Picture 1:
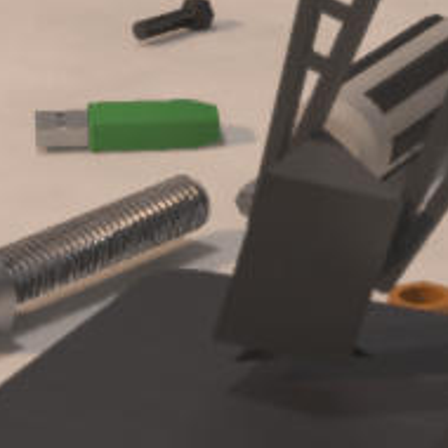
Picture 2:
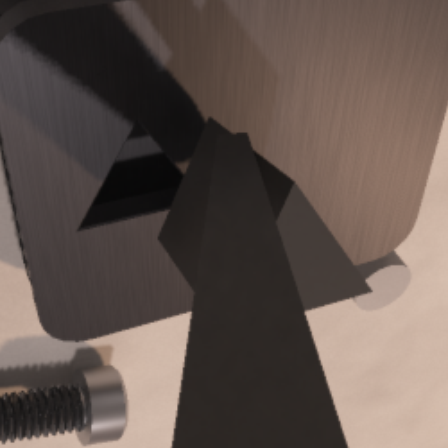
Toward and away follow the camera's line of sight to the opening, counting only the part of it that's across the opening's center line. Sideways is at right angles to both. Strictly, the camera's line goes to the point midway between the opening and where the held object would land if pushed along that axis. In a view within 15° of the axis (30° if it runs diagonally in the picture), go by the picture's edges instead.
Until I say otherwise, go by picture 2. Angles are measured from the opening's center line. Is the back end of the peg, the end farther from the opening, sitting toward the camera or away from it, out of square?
Toward the camera
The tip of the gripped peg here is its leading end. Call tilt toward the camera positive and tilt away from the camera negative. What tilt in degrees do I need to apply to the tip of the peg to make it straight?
+16.4°
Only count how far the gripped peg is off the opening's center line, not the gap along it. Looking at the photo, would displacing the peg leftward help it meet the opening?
Yes
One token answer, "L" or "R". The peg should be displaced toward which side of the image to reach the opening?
L
